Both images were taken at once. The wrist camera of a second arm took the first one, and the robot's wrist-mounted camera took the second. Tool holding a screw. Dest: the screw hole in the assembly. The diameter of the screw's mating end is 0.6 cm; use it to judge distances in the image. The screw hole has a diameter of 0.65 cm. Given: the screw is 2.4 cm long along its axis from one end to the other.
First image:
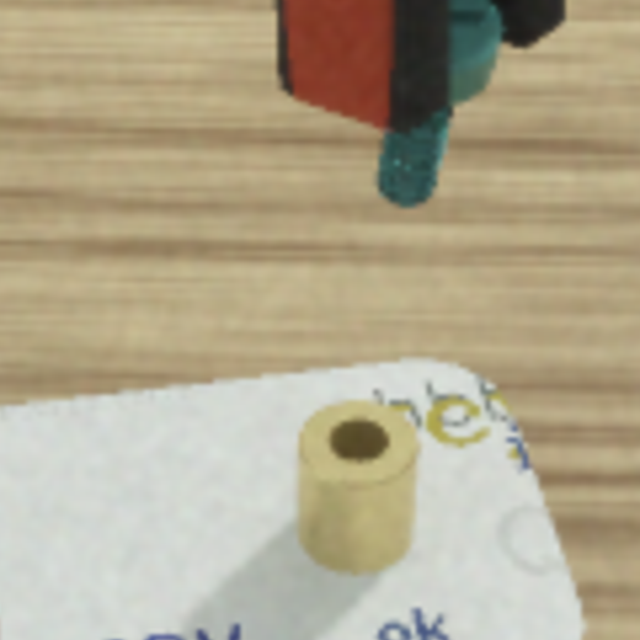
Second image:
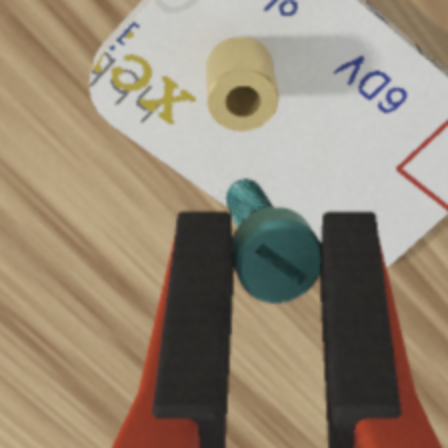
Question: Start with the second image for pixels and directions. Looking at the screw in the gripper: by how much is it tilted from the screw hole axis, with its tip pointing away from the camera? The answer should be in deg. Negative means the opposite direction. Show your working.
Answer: Tip at [244, 196]
20 mm back along its center line: [274, 251]
If it were straight, that would be at [251, 282]
The difference has a component of 24.9 px toward the camera
At about 6.25 px/mm, that's 24.9 / 6.25 = 4.0 mm
Its back end leans asin(4.0 / 20) = 12° that way, so its tip points away from the camera
=> 12
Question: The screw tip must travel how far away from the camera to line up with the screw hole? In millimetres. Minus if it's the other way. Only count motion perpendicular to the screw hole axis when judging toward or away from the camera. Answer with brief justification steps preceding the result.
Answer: The second image: tip at [244, 196], screw hole at [243, 101]
The first image: tip at [405, 184], screw hole at [358, 440]
Let g be the gap along the axis, d the offset away from the second image's camera, and s the offset to the right in the second image
s ≈ -1.3 mm
In the second image it looks 14.0 mm out along the axis: 0.48 g + 0.88 d + 0.01 s = 14.0
In the first image it looks 24.6 mm out along the axis: 0.7 g + 0.37 d - 0.61 s = 24.6
Solving: g = 36.0 mm, d = -3.7 mm
=> 3.7
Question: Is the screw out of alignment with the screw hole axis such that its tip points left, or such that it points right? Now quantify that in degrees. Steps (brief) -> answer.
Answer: Tip at [244, 196]
20 mm back along its center line: [274, 251]
If it were straight, that would be at [251, 282]
The difference has a component of 25.6 px right
At about 7.72 px/mm, that's 25.6 / 7.72 = 3.3 mm
Its back end leans asin(3.3 / 20) = 9° that way, so its tip points left
=> left, 9 deg
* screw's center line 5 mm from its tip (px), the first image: [412, 152]
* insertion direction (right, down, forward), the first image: [-0.02, 0.78, 0.62]
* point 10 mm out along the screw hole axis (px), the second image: [245, 128]
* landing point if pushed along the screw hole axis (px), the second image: [234, 85]
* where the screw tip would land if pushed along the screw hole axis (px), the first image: [392, 446]
